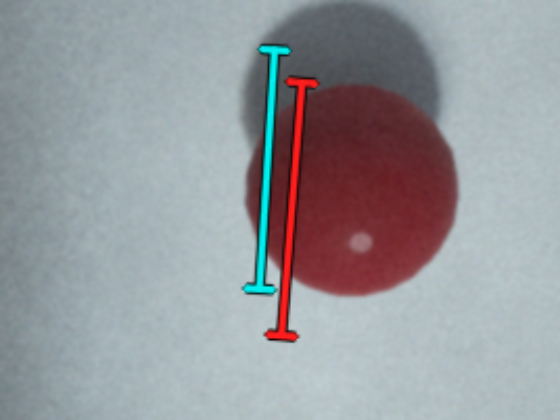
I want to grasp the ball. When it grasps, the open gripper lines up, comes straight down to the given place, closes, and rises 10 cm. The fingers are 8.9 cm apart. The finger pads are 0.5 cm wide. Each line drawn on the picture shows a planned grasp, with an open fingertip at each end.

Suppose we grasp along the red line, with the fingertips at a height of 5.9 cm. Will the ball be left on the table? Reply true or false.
true
